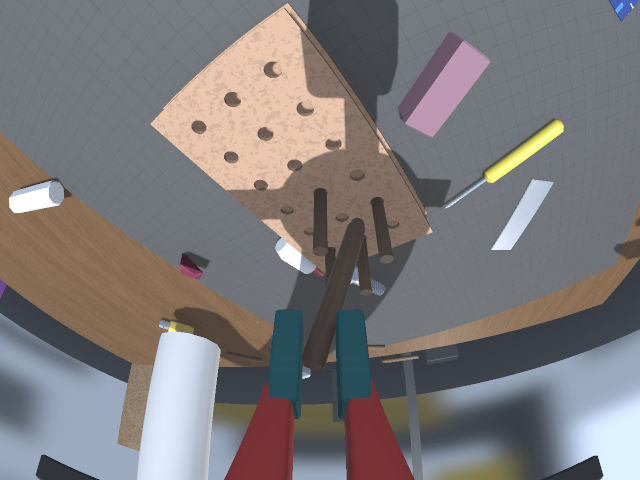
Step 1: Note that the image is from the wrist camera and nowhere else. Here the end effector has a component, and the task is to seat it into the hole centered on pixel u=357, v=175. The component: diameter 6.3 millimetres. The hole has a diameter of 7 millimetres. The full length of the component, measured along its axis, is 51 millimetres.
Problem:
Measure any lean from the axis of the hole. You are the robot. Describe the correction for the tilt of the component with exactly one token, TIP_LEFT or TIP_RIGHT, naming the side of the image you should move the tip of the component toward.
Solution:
TIP_LEFT
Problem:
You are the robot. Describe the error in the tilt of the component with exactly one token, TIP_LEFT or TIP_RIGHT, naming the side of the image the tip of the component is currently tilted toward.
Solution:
TIP_RIGHT
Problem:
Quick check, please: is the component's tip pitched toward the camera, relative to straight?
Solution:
No
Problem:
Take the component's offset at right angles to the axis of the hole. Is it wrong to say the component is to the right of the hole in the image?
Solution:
Yes
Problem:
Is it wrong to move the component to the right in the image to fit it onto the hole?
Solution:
No
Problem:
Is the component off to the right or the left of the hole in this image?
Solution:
The left
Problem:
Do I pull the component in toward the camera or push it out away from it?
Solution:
Push it out away from the camera, 15.5 mm.
